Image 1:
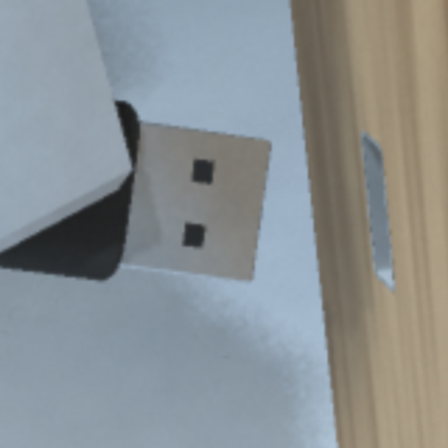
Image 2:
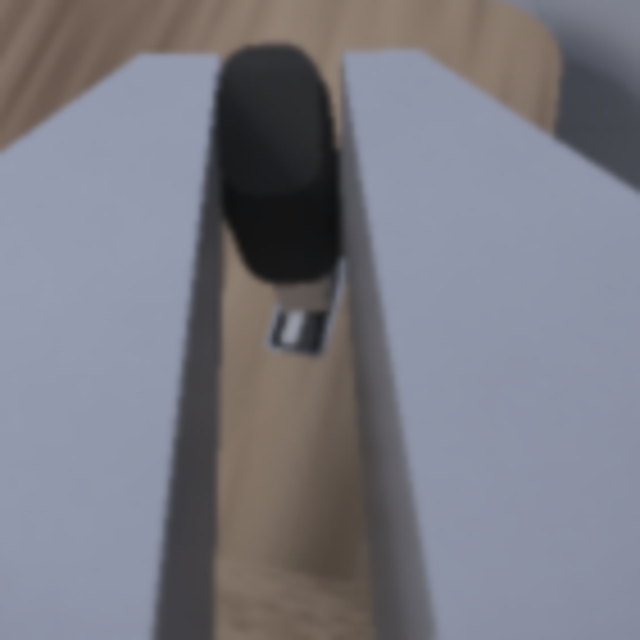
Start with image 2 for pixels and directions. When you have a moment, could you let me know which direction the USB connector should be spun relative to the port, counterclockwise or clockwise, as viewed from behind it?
Clockwise
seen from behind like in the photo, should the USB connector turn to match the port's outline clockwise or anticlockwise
clockwise
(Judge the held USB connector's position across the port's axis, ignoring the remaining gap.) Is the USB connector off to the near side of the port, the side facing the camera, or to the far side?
near
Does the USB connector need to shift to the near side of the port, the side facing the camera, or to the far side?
far
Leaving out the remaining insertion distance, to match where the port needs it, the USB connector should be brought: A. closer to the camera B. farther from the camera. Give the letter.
B
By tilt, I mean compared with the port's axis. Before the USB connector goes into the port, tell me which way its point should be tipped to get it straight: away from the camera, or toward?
Toward
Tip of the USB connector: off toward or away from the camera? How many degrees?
Away, 19°
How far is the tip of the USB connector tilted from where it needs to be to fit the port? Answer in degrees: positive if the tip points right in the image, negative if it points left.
+5°
